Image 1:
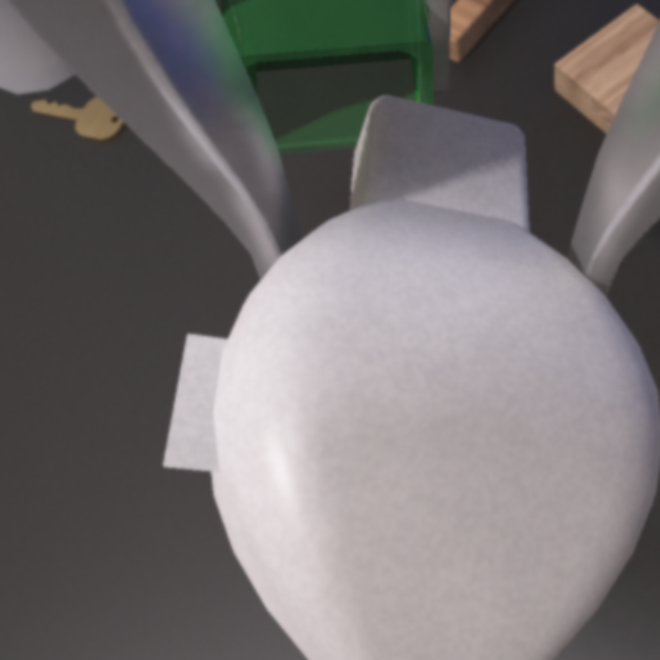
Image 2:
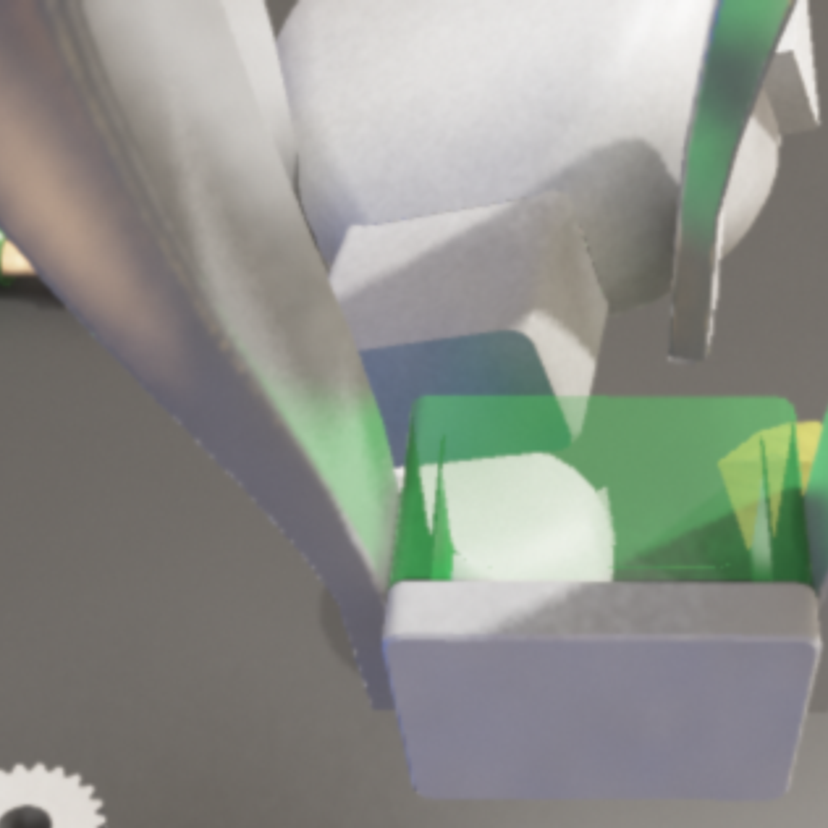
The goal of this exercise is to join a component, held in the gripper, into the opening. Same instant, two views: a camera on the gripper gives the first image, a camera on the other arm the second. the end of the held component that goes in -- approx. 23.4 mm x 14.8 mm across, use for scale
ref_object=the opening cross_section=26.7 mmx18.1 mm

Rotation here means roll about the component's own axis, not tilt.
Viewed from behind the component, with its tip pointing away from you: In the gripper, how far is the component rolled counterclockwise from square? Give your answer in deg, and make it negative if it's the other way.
-16.6
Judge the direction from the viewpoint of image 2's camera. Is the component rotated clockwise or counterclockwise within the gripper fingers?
counterclockwise
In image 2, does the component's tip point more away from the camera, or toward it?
toward
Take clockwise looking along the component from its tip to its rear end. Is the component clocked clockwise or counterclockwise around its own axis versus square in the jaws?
counterclockwise
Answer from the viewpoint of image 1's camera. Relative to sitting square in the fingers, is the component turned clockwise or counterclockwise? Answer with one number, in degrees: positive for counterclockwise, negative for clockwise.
-16.6
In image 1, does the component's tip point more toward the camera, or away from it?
away
